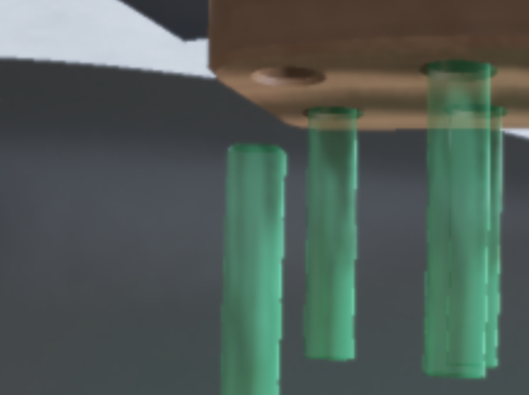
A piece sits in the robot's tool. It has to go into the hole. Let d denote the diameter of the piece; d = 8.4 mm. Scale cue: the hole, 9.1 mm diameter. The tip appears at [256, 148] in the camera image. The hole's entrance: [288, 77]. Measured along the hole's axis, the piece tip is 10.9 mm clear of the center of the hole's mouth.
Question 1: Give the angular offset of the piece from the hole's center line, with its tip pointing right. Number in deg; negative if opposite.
1
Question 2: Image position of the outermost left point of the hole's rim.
[257, 76]
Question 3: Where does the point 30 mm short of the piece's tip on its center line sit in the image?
[250, 353]
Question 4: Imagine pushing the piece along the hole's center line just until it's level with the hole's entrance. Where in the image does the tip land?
[257, 77]
